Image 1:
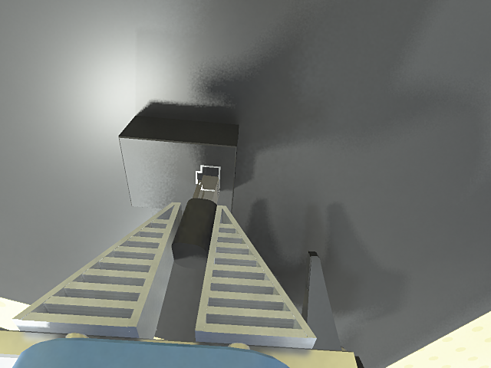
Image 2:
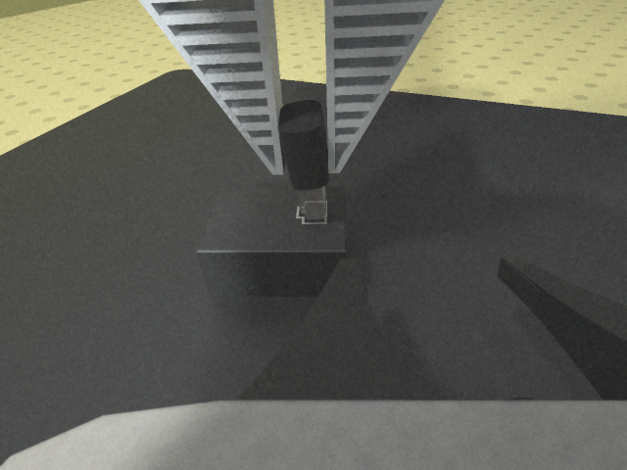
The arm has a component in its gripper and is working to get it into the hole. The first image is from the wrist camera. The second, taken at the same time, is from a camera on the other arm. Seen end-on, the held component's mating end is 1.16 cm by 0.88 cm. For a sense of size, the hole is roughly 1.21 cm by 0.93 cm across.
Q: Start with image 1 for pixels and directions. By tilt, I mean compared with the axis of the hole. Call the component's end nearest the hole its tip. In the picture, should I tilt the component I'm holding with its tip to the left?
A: Yes
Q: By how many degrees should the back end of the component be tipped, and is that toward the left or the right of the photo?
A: 4.0°, toward the right.
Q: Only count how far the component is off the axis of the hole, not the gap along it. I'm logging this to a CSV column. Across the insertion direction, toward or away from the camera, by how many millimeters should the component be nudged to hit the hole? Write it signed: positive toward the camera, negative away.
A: 1.2
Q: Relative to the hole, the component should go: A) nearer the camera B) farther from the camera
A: A
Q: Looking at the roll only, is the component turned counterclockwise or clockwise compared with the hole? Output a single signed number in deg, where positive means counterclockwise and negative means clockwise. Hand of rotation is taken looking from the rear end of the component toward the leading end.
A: 0.8
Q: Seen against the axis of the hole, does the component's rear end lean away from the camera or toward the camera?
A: away
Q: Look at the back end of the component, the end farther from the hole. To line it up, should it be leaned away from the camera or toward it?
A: Toward it
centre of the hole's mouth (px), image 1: (210, 178)
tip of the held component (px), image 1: (211, 185)
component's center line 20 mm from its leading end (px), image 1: (200, 221)
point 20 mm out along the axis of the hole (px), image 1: (203, 208)
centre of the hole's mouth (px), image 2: (315, 212)
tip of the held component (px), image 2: (317, 207)
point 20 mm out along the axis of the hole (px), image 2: (312, 161)
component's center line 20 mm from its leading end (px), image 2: (308, 161)
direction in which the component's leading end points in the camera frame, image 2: [0.15, 0.65, 0.74]
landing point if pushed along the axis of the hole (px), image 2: (317, 214)
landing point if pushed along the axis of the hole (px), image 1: (212, 181)
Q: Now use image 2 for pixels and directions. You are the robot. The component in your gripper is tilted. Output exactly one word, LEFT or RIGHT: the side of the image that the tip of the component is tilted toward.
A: RIGHT
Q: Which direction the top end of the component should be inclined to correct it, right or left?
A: It should be inclined to the right.
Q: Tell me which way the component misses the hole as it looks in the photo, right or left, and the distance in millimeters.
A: Right, 0.8 millimeters
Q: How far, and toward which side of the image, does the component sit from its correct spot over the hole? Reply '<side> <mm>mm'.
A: right 0.8mm
